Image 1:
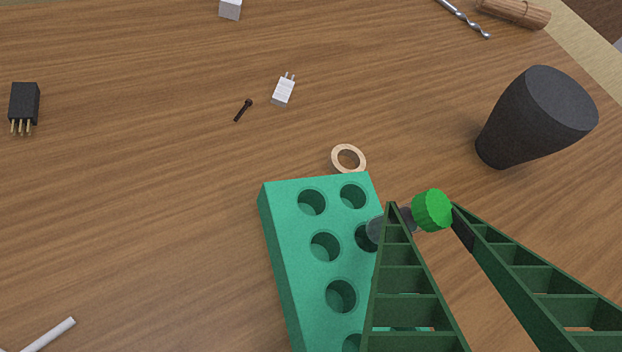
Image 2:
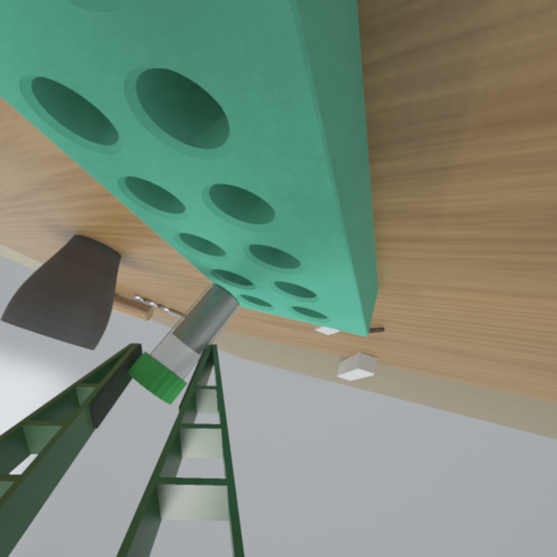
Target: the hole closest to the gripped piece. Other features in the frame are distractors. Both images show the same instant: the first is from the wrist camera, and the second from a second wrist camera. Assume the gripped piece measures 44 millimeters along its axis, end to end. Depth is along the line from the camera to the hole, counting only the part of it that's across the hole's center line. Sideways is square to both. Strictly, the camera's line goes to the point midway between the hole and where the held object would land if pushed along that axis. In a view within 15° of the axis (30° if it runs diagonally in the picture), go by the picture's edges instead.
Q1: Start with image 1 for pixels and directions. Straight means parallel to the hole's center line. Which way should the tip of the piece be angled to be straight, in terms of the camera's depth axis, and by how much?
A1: Away from the camera, 9.1°
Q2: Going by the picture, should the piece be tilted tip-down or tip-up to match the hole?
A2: tip-down
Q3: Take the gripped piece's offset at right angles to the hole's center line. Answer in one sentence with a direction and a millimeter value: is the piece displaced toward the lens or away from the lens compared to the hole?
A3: It is displaced 1 mm away from the lens.
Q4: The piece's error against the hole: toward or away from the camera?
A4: Away
